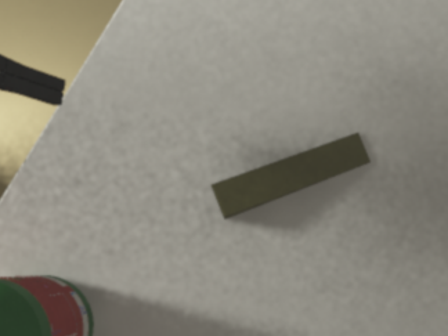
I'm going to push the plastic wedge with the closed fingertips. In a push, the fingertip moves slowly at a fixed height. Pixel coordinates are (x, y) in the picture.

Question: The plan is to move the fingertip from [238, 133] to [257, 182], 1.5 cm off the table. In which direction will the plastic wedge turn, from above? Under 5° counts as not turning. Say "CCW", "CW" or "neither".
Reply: CCW
